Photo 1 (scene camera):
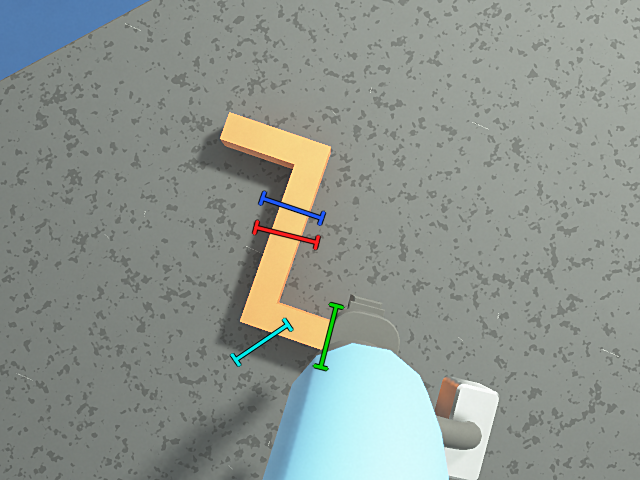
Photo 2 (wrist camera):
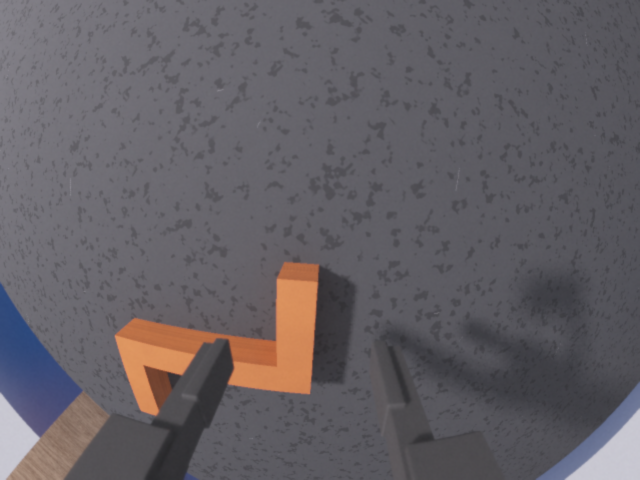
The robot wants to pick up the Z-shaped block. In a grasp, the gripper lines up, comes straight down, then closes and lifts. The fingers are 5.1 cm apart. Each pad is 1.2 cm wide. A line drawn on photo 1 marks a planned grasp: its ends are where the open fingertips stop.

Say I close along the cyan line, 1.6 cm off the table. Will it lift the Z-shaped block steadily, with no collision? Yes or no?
No
